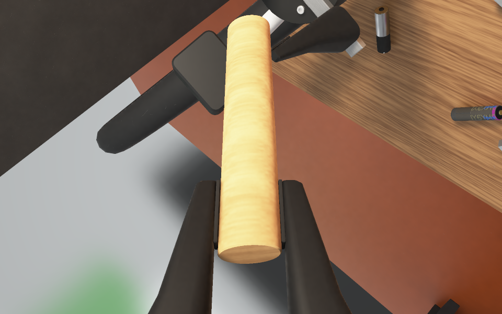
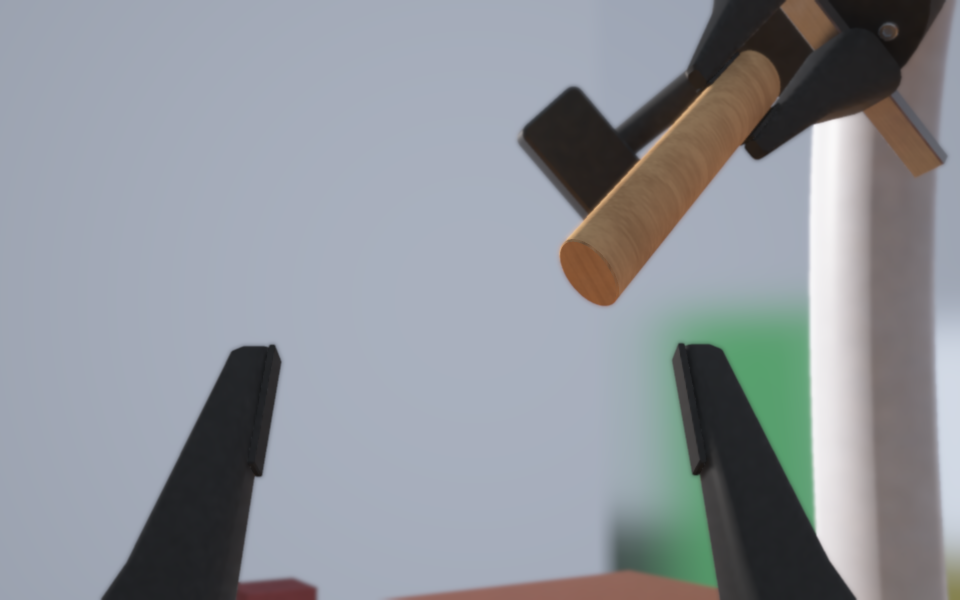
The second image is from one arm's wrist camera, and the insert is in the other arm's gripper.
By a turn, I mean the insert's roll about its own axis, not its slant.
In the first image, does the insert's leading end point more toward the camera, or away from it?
away
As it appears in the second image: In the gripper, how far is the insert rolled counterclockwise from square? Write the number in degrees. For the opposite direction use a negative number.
-15
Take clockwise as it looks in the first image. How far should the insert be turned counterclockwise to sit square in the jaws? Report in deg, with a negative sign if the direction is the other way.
-15
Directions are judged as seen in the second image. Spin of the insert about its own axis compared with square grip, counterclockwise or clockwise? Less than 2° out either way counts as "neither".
clockwise
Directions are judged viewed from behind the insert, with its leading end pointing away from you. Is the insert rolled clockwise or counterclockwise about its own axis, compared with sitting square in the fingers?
counterclockwise
